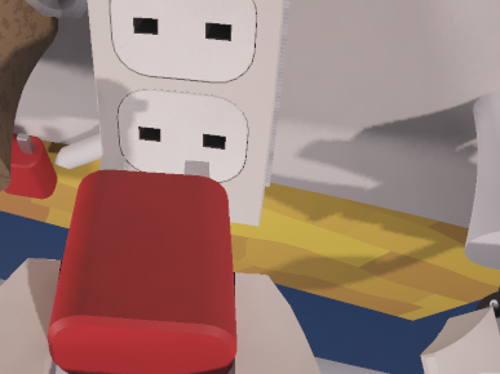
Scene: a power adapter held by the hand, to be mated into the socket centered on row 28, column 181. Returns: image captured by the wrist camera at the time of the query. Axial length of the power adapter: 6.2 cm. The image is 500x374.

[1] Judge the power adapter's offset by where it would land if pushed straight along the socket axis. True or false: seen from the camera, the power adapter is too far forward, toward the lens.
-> False
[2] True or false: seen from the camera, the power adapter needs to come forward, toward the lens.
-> True
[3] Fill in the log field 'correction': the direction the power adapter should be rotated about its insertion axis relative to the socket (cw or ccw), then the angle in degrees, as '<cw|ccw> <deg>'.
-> ccw 4
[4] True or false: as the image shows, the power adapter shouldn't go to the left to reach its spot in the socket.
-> False
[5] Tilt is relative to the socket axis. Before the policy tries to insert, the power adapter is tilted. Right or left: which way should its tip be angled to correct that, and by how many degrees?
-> Right, 10 degrees
